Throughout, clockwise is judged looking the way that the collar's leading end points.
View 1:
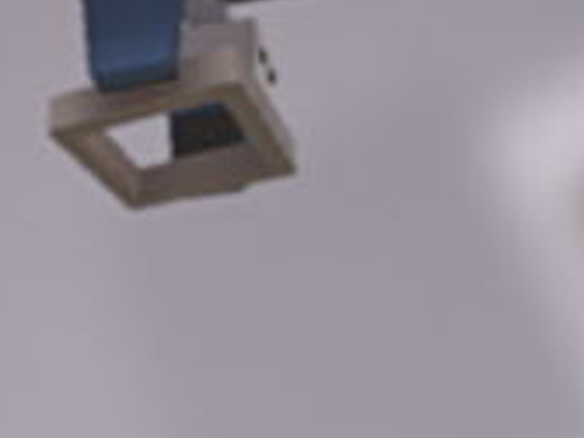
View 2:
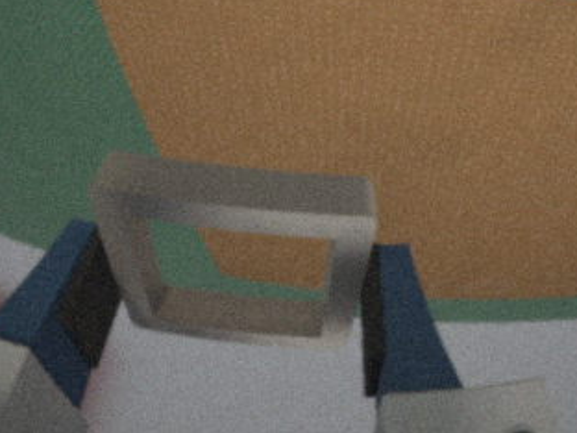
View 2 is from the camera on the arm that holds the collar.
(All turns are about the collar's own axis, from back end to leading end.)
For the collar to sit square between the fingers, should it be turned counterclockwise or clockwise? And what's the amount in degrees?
counterclockwise, 4°
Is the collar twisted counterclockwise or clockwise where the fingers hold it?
clockwise
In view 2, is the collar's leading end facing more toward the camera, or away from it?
away
